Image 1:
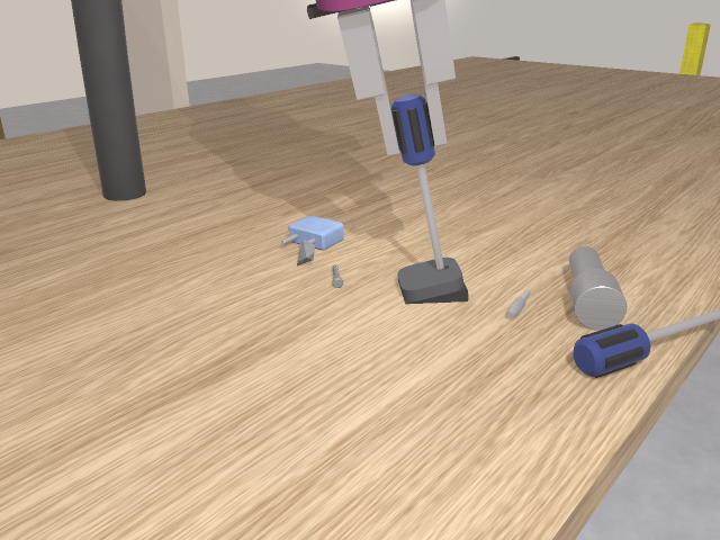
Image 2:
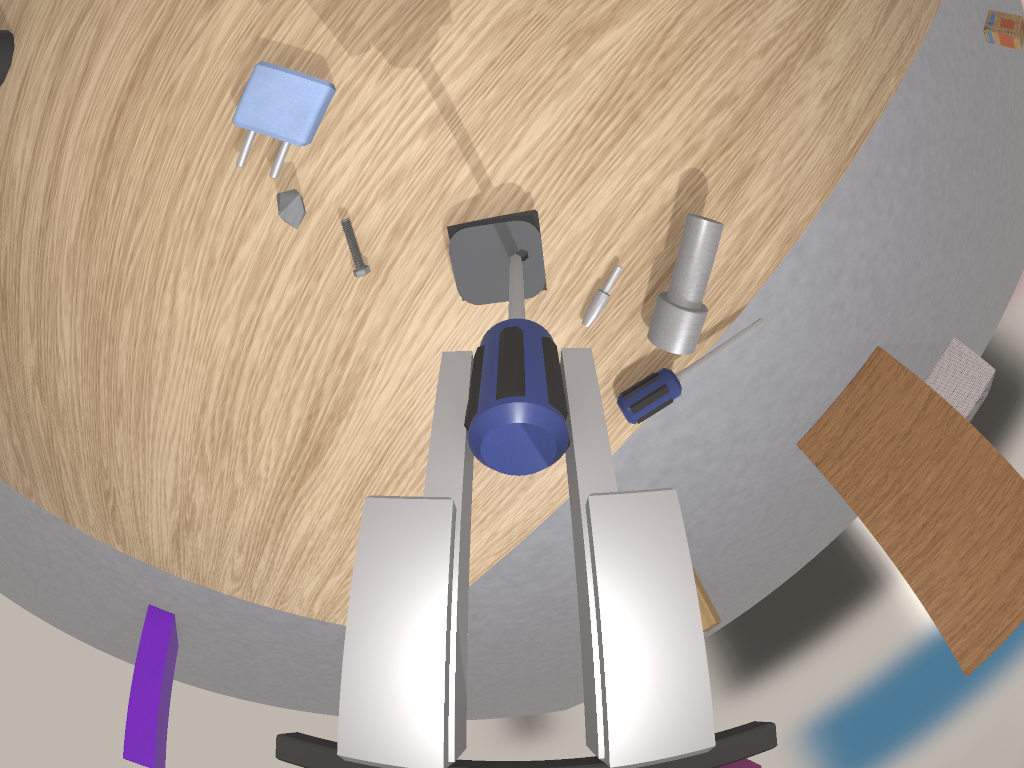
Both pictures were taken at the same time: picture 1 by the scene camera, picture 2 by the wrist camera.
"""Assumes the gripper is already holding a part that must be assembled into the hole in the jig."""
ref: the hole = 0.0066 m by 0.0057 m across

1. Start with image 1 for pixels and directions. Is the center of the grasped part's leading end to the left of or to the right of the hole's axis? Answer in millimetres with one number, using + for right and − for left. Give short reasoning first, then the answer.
Tip at (440, 268), hole at (444, 267)
Gap along the axis ≈ 1.0 mm
Pushed straight in, it lands at (440, 269)
Its miss has a component of 4.3 px left
Scale that way ≈ 1.36 px/mm
Offset = 4.3 / 1.36 = 3.2 mm
=> -3.2
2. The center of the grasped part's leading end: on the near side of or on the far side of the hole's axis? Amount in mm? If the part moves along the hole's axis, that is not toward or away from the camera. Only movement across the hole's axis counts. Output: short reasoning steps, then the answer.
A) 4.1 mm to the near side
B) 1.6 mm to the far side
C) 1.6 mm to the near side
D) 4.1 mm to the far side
Image 1: tip at (440, 268), hole at (444, 267)
Image 2: tip at (515, 259), hole at (522, 255)
Let g be the gap along the axis, d the offset away from image 1's camera, and s the offset to the right in image 1
s ≈ -3.1 mm
In image 1 it looks 0.2 mm out along the axis: 0.9 g + 0.45 d = 0.2
In image 2 it looks 1.7 mm out along the axis: 0.31 g - 0.95 d + 0.04 s = 1.7
Solving: g = 1.0 mm, d = -1.6 mm
=> C
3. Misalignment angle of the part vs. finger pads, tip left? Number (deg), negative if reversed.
0
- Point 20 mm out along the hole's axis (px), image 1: (440, 243)
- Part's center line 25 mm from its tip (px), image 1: (434, 237)
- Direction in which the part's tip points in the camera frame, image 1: [0.22, 0.88, 0.42]
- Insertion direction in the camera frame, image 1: [0.22, 0.88, 0.42]
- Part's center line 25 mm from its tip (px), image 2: (516, 277)
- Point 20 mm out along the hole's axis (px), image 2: (523, 269)
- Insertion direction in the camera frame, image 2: [0.00, -0.60, 0.80]
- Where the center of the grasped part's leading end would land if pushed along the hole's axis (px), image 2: (515, 258)
